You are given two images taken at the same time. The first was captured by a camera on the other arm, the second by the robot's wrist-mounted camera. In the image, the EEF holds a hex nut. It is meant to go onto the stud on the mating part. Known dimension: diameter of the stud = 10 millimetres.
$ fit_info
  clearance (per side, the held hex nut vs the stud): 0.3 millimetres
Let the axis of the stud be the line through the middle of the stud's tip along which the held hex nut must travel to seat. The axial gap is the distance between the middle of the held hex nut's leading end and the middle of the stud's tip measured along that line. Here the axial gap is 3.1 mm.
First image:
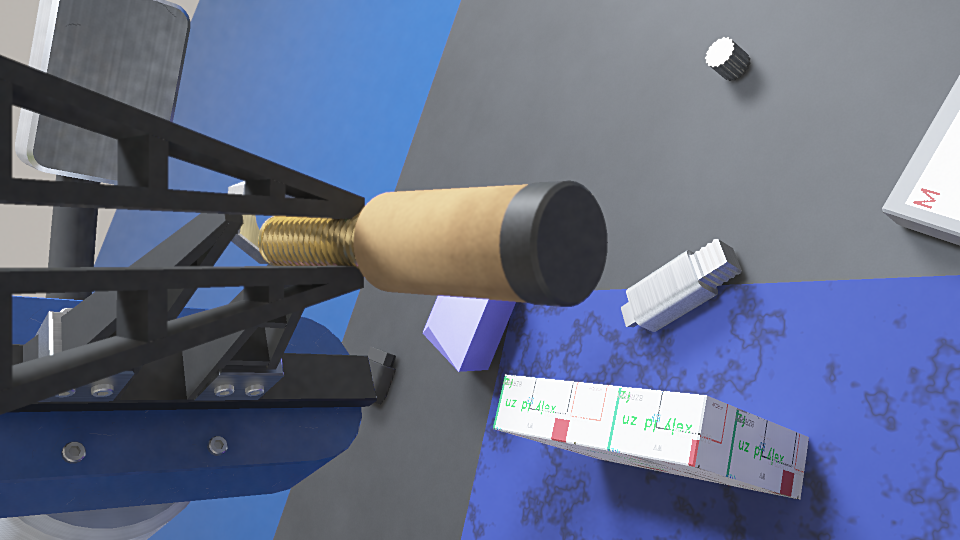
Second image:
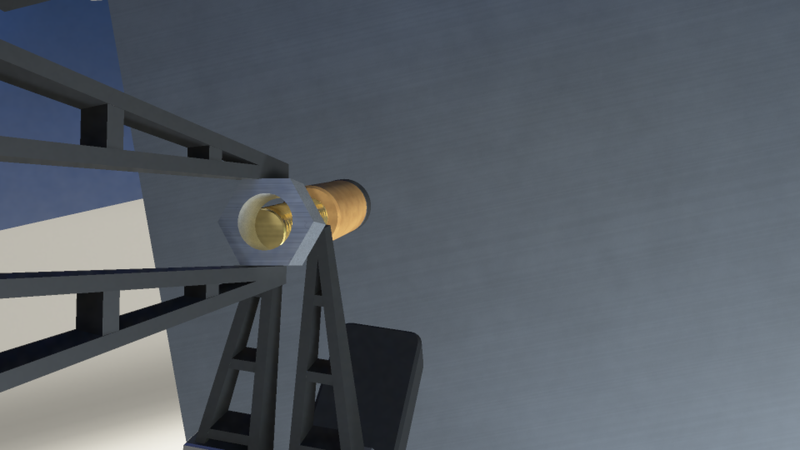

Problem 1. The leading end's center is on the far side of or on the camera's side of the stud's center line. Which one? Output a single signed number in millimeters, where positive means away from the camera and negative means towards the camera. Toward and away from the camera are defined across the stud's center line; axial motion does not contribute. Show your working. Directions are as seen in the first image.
The first image: leading end at [282, 216], stud at [280, 241]
The second image: leading end at [280, 224], stud at [262, 232]
Let g be the gap along the axis, d the offset away from the first image's camera, and s the offset downward in the first image
s ≈ -4.6 mm
In the first image it looks -0.5 mm out along the axis: 0.54 g - 0.84 d - 0.02 s = -0.5
In the second image it looks -0.3 mm across the axis (down is positive): -0.9 d - 0.44 s = -0.3
Solving: g = 2.9 mm, d = 2.6 mm
=> 2.6

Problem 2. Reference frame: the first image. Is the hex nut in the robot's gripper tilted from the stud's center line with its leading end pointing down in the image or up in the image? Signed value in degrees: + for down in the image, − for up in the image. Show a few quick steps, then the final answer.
Leading end at [282, 216]
10 mm back along its center line: [262, 217]
If it were straight, that would be at [254, 216]
The difference has a component of 0.9 px down in the image
At about 5.05 px/mm, that's 0.9 / 5.05 = 0.2 mm
Its rear end leans asin(0.2 / 10) = 1° that way, so its leading end points up in the image
=> -1

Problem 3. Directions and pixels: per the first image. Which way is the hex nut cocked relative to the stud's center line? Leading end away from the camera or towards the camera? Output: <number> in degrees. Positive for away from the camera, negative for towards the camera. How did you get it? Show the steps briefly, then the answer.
Leading end at [282, 216]
10 mm back along its center line: [262, 217]
If it were straight, that would be at [254, 216]
The difference has a component of 7.6 px away from the camera
At about 4.47 px/mm, that's 7.6 / 4.47 = 1.7 mm
Its rear end leans asin(1.7 / 10) = 10° that way, so its leading end points towards the camera
=> -10
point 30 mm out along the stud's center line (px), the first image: [201, 240]
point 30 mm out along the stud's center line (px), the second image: [192, 254]
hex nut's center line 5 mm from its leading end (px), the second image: [271, 222]
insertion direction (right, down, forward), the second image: [0.17, -0.11, 0.98]
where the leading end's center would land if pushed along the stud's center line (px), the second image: [285, 222]
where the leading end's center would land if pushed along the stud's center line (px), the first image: [291, 215]
